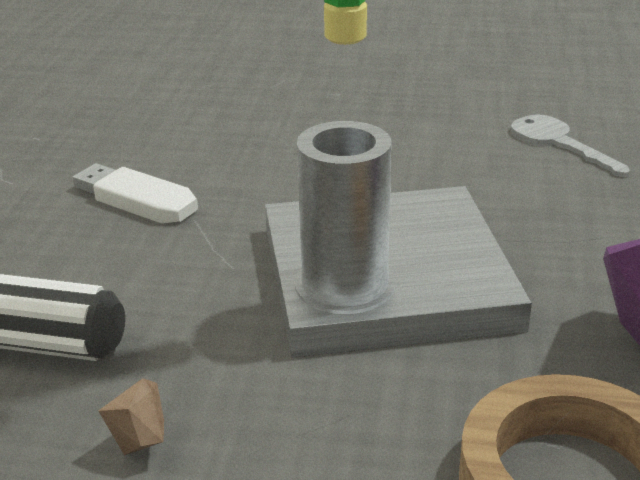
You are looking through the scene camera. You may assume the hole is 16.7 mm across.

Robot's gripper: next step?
It's lined up and straight, so guide it straight in.
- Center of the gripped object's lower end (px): (345, 38)
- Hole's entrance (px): (344, 141)
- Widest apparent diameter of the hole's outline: 64 px
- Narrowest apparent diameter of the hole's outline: 29 px
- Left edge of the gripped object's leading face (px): (328, 38)
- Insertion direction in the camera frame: [0.02, 0.84, 0.54]
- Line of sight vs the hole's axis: 63 degrees
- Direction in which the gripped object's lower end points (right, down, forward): [0.02, 0.84, 0.54]
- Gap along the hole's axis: 28.9 mm
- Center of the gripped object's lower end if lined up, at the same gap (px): (343, 35)
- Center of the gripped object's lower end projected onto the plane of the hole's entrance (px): (345, 144)
